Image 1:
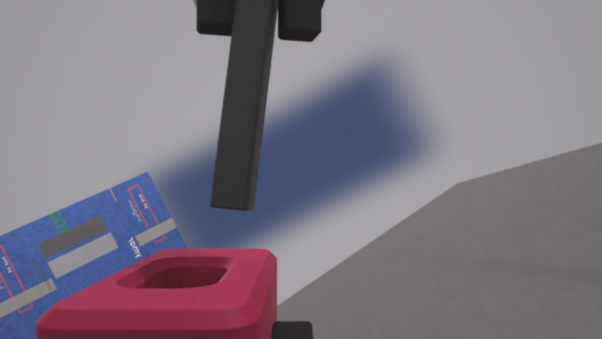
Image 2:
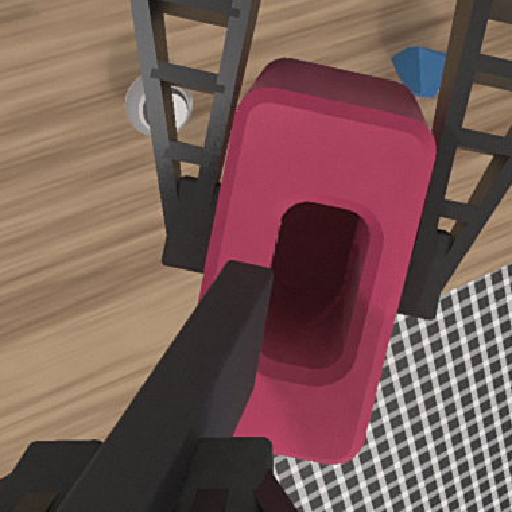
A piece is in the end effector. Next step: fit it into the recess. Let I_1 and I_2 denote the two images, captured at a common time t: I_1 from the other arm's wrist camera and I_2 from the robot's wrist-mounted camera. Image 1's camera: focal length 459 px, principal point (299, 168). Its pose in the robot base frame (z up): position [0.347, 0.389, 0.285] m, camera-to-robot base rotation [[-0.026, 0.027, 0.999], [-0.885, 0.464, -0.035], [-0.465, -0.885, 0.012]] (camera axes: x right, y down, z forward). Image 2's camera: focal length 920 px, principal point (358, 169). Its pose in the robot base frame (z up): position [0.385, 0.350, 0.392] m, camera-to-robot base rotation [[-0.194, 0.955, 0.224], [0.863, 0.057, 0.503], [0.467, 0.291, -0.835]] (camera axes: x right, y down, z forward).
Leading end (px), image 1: (233, 208)
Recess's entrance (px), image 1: (183, 269)
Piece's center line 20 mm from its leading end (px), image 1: (246, 108)
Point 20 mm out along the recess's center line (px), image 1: (184, 163)
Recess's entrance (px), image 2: (311, 291)
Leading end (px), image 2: (240, 326)
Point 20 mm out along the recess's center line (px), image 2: (306, 348)
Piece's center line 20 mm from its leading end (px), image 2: (201, 399)
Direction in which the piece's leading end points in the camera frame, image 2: [0.11, -0.26, 0.96]
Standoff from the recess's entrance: 0.011 m
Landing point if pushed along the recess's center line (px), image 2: (249, 296)
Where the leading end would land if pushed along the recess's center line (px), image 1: (233, 266)
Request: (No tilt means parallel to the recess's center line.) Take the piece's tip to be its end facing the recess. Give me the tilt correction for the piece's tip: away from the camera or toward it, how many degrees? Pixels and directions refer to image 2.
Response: Away from the camera, 3.3°
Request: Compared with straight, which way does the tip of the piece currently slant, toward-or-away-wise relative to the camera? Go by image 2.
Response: Toward the camera
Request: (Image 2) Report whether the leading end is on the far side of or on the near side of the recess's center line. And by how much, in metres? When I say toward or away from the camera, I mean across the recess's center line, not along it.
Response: 0.002 m to the far side
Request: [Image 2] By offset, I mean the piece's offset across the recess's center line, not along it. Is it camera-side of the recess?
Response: No.
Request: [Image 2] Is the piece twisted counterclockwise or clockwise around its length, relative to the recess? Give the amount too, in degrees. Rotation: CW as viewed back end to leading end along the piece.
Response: 1.8° counterclockwise
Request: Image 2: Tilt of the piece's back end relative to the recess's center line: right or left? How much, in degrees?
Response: 6.4° left
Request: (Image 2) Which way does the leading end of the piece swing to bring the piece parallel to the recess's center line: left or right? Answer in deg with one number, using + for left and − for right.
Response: +6.4
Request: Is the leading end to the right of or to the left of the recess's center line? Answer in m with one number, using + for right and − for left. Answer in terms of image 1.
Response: +0.009
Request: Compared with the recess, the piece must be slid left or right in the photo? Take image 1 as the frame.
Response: Left
